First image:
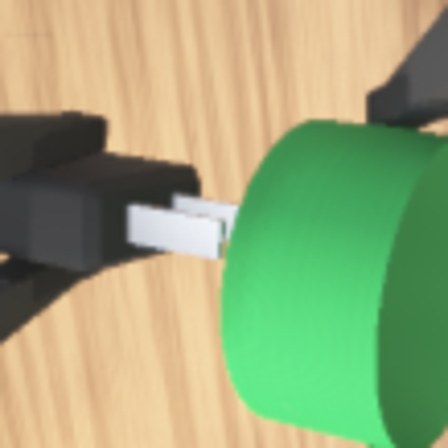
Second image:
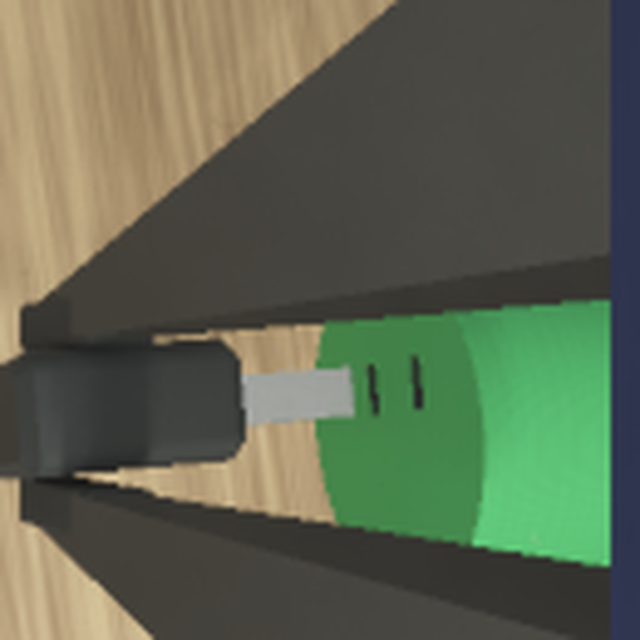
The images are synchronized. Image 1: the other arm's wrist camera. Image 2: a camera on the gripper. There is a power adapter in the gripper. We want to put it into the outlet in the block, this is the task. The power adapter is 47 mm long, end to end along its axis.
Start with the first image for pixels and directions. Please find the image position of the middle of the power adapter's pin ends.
[244, 233]
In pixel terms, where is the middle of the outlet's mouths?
[296, 240]
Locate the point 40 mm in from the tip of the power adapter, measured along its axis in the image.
[54, 199]
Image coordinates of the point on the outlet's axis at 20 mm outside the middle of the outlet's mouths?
[192, 221]
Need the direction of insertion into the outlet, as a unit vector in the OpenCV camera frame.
[0.90, 0.17, -0.41]
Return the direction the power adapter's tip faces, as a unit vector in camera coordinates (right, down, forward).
[0.90, 0.17, -0.41]
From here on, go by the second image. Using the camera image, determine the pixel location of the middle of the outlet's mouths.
[394, 386]
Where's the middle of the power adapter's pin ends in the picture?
[331, 394]
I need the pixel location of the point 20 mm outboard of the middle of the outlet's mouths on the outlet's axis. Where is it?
[259, 397]
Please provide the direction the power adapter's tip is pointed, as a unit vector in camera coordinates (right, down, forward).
[0.97, -0.07, 0.23]
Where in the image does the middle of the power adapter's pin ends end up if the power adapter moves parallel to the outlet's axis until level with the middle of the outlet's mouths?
[394, 389]
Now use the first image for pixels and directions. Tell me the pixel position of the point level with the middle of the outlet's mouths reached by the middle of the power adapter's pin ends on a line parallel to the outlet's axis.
[295, 242]
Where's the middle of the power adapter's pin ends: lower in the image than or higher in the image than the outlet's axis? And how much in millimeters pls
Lower, 0.4 mm
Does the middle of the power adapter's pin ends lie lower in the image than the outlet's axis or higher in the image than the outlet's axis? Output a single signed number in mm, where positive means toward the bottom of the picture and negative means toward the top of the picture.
0.4
